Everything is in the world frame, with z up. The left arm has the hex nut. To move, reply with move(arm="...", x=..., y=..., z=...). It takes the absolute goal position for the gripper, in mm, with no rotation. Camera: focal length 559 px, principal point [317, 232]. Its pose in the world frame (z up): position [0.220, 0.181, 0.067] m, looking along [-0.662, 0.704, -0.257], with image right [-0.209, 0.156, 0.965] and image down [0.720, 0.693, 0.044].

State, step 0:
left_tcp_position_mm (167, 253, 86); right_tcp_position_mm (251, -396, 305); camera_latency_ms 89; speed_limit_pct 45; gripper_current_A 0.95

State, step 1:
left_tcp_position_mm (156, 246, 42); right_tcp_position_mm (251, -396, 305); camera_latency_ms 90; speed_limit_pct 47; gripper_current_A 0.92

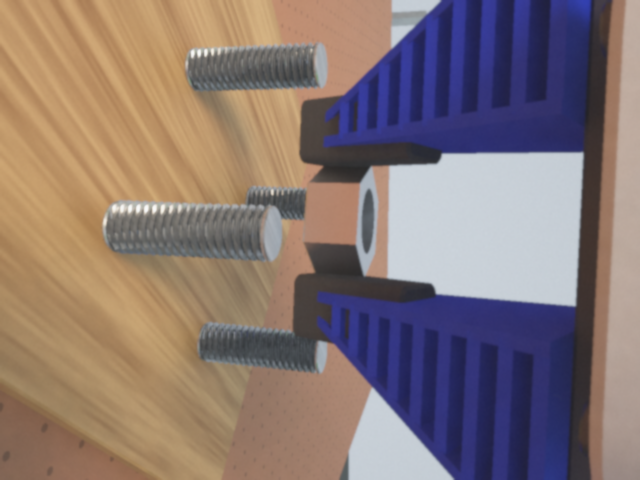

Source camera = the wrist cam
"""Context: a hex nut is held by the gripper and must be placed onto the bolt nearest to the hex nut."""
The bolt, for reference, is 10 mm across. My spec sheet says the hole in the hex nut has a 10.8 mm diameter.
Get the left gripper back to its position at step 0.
move(arm="left", x=167, y=253, z=86)
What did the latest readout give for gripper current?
0.92 A
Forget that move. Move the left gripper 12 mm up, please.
move(arm="left", x=156, y=246, z=54)
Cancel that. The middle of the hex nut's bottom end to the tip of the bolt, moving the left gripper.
move(arm="left", x=158, y=248, z=34)
